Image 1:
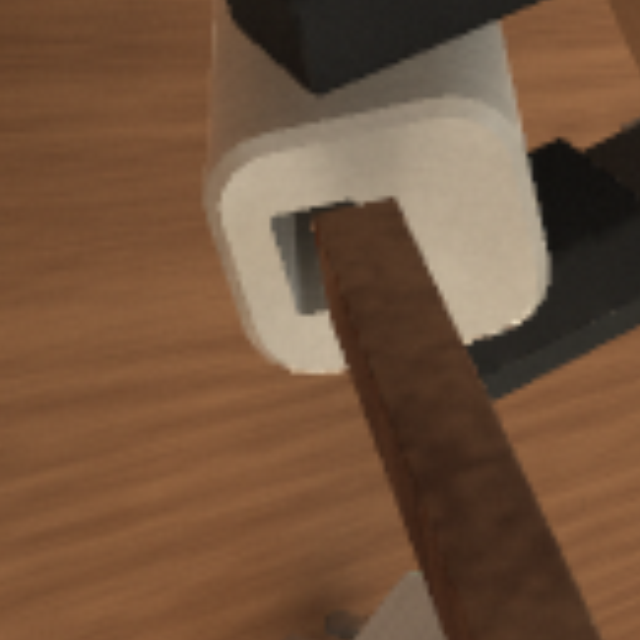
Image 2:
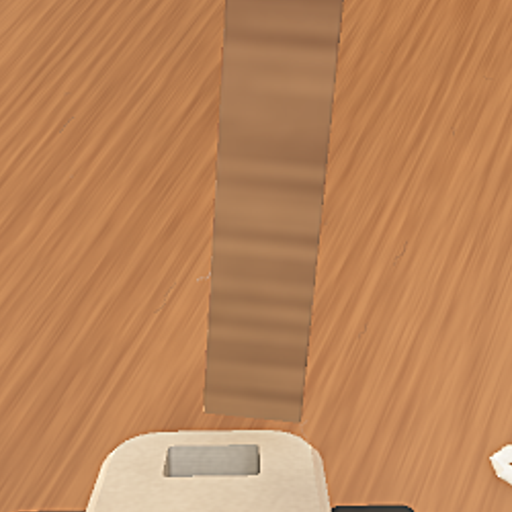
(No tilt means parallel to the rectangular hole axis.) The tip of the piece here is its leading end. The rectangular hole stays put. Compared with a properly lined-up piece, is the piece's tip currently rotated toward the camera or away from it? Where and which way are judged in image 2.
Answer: The tip is rotated 10° away from the camera.

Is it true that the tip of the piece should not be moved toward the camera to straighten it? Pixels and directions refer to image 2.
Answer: No

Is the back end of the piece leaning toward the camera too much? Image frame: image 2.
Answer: Yes

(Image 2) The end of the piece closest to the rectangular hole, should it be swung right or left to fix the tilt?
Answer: It should be swung right.

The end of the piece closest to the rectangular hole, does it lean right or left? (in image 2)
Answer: It leans left.

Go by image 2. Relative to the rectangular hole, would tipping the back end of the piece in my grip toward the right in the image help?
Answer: No

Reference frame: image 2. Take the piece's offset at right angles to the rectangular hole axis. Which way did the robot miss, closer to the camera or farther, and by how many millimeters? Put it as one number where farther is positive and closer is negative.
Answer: -4 mm

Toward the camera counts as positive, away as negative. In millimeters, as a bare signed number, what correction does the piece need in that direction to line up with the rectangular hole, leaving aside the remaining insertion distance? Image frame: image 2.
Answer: -4

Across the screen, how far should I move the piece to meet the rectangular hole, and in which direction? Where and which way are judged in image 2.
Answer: 4 mm to the left

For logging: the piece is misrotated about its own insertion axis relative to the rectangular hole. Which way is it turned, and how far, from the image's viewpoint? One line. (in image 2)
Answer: clockwise 5 degrees

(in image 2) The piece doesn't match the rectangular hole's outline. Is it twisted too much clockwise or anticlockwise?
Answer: clockwise

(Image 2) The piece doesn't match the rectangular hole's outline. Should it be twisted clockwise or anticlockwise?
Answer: anticlockwise
